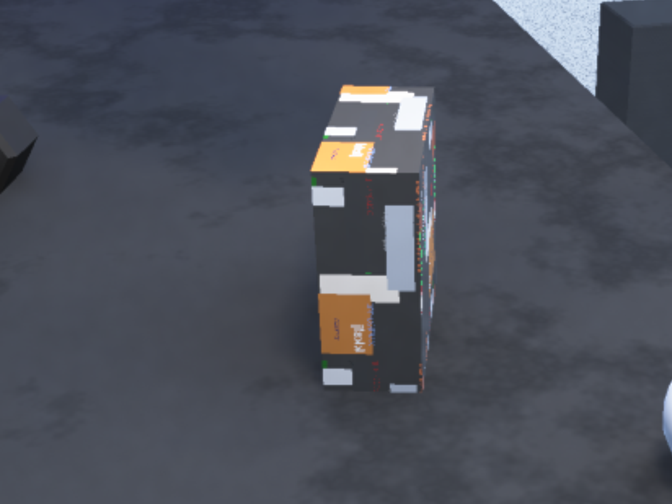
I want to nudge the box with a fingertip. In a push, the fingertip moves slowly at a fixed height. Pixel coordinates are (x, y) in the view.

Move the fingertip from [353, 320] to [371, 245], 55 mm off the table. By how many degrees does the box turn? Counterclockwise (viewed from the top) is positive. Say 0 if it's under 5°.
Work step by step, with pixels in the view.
In the view, it goes mostly up.
The center of mass is at [381, 233]. Projected to the push's height, it's at [380, 204].
The push's line passes through the center of mass.
Pushing up, through the center of mass, slides it with almost no turn.
Answer: 0
